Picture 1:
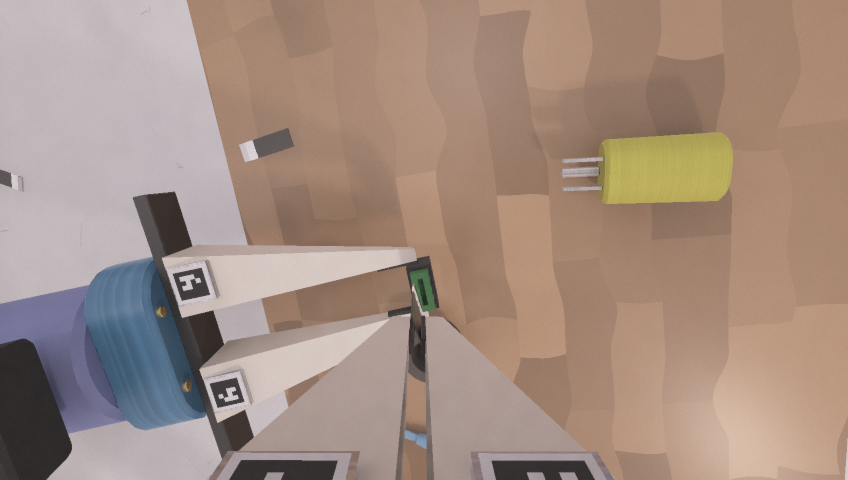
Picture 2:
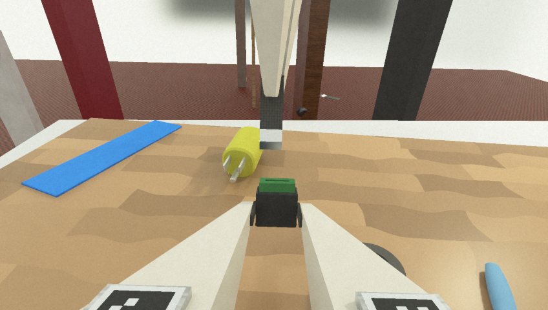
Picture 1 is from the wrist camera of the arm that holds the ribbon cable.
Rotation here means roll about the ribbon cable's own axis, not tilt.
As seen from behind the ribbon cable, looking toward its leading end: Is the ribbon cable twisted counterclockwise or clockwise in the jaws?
Counterclockwise
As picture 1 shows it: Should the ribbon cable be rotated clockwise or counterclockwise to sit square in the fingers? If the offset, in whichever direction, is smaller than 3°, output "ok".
Clockwise
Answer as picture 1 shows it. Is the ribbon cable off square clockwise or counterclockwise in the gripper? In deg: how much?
18° counterclockwise
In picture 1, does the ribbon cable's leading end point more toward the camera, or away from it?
Away
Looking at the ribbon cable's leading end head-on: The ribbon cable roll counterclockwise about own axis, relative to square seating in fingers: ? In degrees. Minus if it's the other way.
-18
